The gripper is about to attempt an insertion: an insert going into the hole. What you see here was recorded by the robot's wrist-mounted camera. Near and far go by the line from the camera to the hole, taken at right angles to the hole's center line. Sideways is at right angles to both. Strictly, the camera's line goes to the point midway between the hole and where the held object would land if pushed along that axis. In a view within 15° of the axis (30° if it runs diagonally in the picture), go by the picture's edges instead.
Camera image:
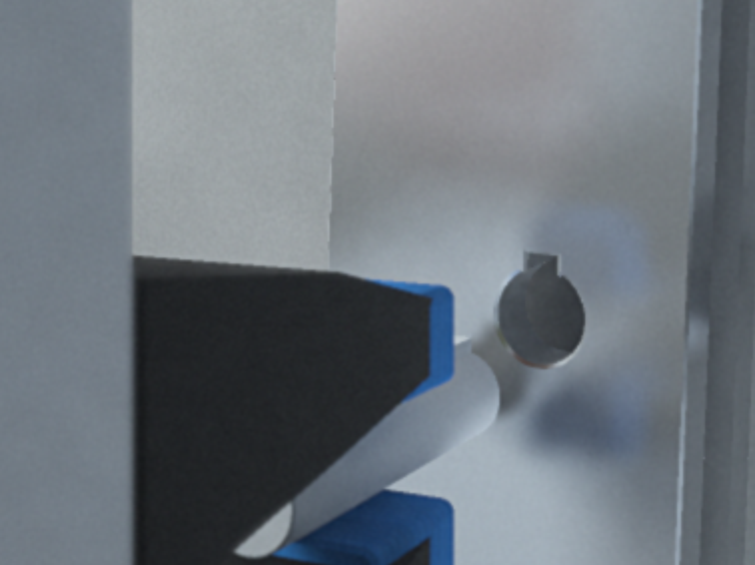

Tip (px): (462, 392)
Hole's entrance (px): (539, 316)
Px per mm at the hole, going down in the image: 8.2
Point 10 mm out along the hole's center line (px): (500, 334)
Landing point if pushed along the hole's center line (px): (477, 385)
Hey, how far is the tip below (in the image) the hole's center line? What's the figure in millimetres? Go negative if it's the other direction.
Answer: 4.2
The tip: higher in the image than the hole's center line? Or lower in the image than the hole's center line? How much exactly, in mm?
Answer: Lower, 4.2 mm
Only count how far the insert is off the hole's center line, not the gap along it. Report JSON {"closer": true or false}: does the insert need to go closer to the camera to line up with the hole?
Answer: {"closer": true}
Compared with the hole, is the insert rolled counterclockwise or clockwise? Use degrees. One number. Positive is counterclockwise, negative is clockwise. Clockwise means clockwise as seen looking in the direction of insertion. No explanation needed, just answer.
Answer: 2
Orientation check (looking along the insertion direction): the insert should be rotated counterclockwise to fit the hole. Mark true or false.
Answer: False
